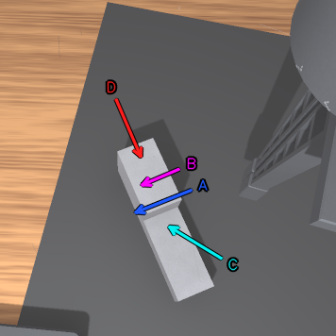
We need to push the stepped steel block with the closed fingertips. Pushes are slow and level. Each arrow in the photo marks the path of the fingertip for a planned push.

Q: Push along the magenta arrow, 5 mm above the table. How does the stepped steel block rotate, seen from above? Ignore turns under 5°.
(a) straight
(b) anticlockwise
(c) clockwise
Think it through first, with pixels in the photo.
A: The push goes from [178, 169] to [142, 184].
In the photo, it goes mostly left.
The center of mass is at [158, 210].
The push's line passes above the center of mass.
Pushing left, above the center of mass, turns it counterclockwise.
Answer: b
